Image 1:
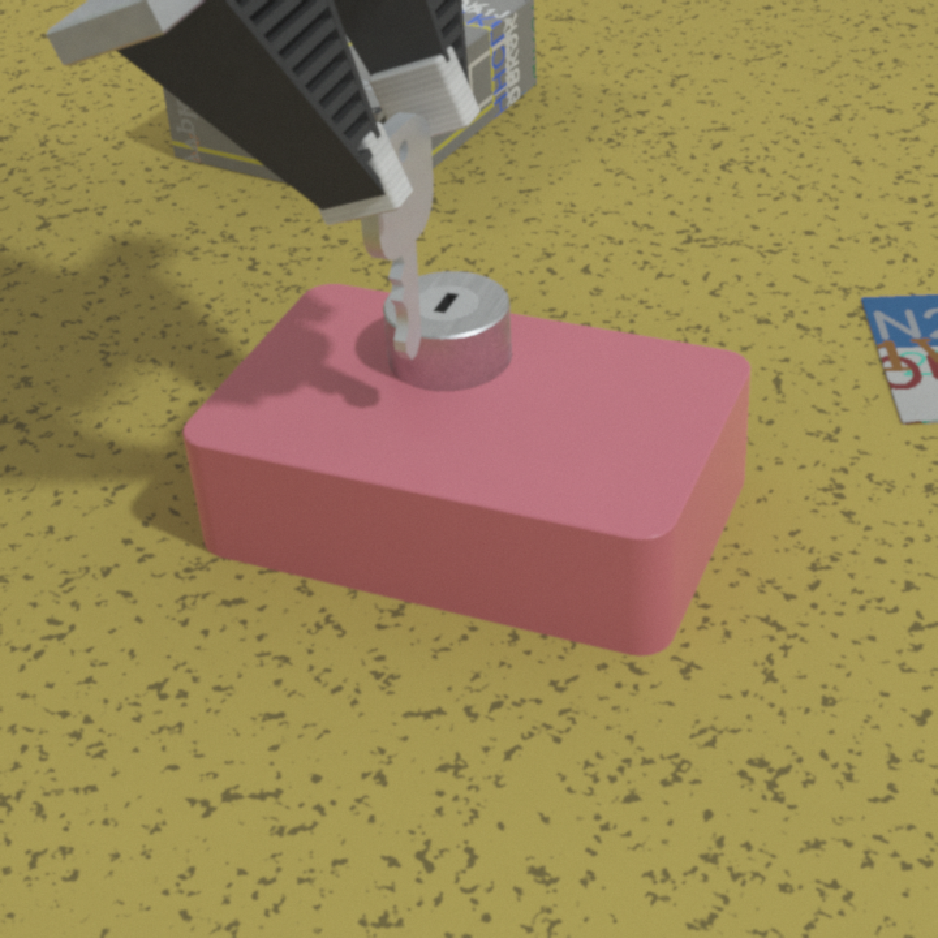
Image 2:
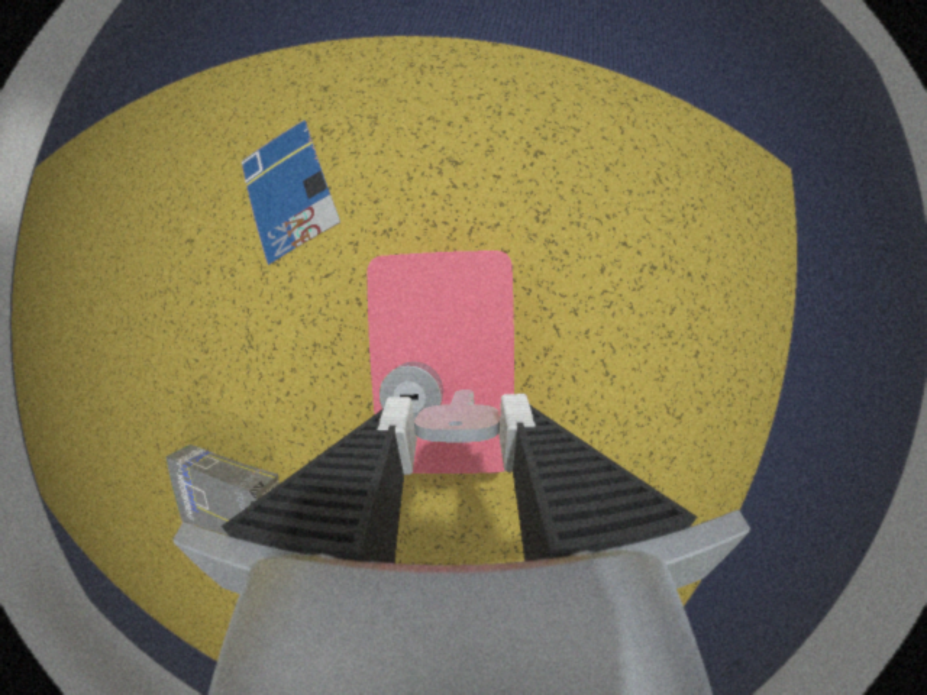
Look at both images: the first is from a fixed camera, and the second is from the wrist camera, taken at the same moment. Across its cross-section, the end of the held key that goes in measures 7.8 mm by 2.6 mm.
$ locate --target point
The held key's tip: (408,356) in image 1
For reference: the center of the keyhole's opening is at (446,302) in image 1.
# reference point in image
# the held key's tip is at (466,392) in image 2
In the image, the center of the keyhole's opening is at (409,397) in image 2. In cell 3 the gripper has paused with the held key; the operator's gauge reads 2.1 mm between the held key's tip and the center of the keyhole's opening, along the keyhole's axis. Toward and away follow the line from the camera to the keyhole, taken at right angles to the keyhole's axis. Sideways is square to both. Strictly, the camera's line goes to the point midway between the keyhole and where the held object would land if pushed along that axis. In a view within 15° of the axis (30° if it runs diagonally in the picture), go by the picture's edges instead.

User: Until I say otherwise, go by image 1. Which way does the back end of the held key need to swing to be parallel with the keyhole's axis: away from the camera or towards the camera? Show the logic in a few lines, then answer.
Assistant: Tip at (408,356)
30 mm back along its center line: (399,219)
If it were straight, that would be at (395,222)
The difference has a component of 3.3 px away from the camera
At about 2.56 px/mm, that's 3.3 / 2.56 = 1.3 mm
Its back end leans asin(1.3 / 30) = 2° that way, so its tip points towards the camera
=> Towards
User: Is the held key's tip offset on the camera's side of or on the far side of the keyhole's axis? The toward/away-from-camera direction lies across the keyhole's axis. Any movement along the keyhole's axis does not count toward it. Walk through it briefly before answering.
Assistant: Image 1: tip at (408,356), keyhole at (446,302)
Image 2: tip at (466,392), keyhole at (409,397)
Let g be the gap along the axis, d the offset away from image 1's camera, and s the offset to the right in image 1
s ≈ -8.6 mm
In image 1 it looks -9.9 mm out along the axis: 0.85 g + 0.52 d + 0.01 s = -9.9
In image 2 it looks -15.1 mm out along the axis: 0.31 g + 0.86 d - 0.41 s = -15.1
Solving: g = 2.2 mm, d = -22.4 mm
=> Camera's side
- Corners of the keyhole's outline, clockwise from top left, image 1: (447,292), (459,294), (444,313), (432,311)
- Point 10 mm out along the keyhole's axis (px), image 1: (442,261)
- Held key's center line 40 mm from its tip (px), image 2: (457,424)
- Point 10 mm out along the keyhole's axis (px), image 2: (404,403)
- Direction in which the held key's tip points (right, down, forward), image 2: [0.07, -0.10, 0.99]
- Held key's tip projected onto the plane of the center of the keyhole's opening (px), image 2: (466,391)
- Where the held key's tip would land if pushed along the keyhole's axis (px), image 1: (409,364)
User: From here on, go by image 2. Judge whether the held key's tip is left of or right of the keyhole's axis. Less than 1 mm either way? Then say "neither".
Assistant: Right
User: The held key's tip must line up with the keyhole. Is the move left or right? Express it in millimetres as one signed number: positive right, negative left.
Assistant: -20.9
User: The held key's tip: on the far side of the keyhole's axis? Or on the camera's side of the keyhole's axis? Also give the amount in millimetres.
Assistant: Camera's side, 11.8 mm
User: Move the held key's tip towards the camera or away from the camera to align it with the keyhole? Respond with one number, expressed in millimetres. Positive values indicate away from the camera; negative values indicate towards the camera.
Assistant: 11.8
